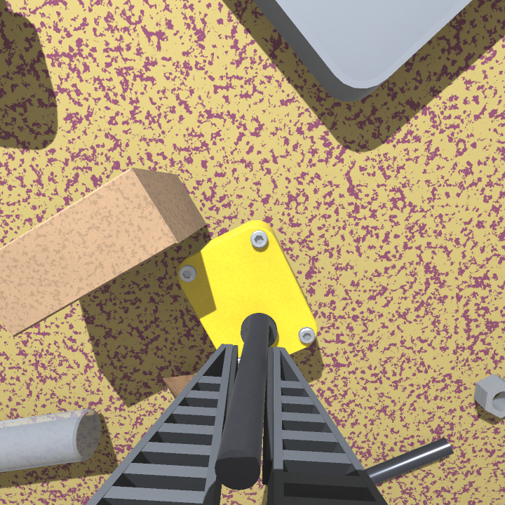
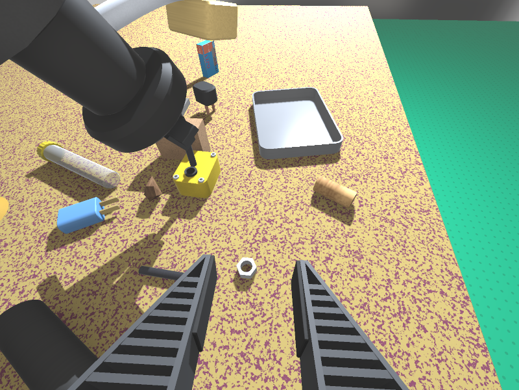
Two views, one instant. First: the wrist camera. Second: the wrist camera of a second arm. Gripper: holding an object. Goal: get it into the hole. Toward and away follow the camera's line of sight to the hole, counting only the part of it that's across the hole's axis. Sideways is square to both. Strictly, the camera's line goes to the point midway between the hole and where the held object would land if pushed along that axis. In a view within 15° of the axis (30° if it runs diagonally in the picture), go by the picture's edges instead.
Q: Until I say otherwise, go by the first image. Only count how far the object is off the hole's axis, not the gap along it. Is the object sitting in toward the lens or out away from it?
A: in
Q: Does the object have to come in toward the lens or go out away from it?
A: out
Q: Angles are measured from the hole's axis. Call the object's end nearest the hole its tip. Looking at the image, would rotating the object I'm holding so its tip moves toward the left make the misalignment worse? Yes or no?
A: No
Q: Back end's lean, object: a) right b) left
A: b
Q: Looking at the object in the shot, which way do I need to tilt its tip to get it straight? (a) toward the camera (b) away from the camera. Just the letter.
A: a
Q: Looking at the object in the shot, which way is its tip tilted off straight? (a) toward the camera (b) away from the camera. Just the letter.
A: b
